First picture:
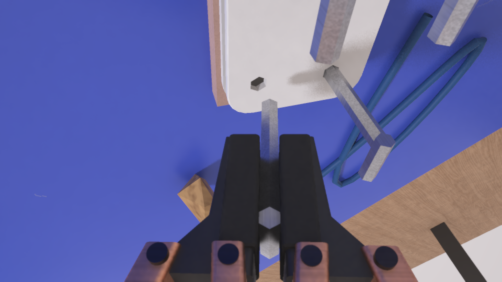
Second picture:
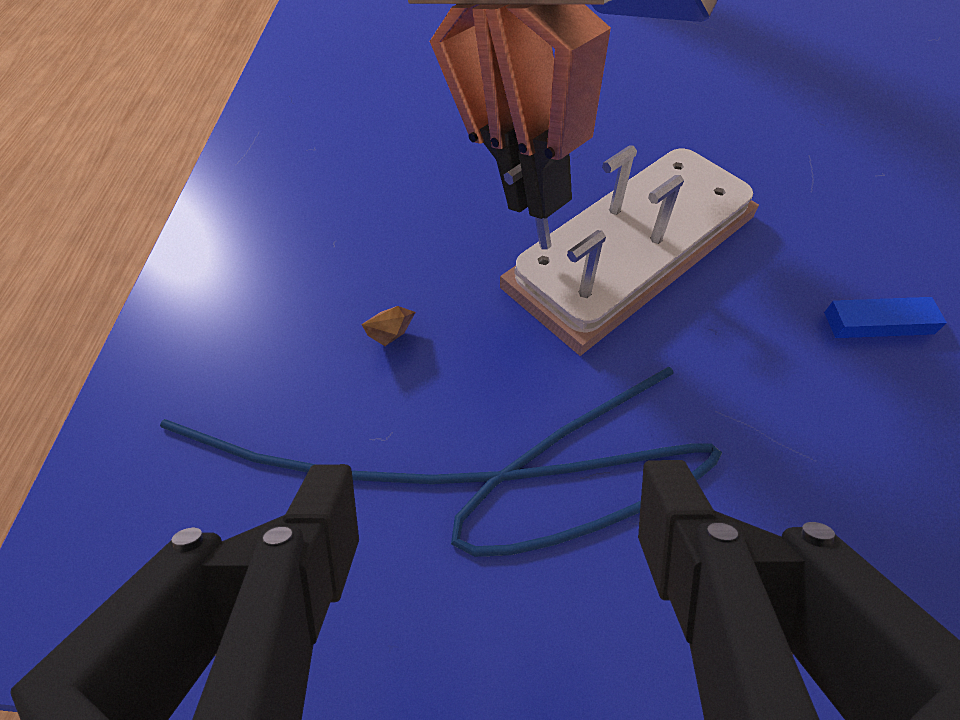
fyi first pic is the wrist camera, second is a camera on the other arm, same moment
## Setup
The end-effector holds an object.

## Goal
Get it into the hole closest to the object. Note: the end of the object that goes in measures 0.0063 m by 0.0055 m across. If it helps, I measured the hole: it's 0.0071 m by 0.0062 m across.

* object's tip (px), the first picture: [269, 104]
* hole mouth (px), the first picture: [258, 84]
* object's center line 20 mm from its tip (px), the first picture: [269, 147]
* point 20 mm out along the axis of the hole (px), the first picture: [276, 121]
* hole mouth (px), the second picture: [543, 260]
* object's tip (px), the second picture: [545, 247]
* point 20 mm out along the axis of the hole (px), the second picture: [546, 233]
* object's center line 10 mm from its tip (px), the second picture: [543, 230]
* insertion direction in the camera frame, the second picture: [0.02, 0.55, 0.84]
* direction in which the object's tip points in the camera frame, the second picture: [0.21, 0.73, 0.65]
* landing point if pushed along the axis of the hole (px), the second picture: [544, 261]
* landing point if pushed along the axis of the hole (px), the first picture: [260, 84]
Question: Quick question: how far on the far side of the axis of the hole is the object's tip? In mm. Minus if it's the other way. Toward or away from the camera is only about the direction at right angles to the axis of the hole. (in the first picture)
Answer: +0.7
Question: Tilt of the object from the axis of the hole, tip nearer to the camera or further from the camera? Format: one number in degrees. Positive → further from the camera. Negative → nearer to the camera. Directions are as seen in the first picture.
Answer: +8
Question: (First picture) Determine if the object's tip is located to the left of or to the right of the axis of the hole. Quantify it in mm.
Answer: right, 0.5 mm
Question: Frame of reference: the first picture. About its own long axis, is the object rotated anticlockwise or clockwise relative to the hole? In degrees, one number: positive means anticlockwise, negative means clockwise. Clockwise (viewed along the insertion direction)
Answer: +5
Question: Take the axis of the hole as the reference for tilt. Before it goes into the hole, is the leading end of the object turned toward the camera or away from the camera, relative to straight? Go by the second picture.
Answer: toward
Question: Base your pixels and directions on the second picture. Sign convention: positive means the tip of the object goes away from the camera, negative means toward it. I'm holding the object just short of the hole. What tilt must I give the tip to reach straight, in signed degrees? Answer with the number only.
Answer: 13
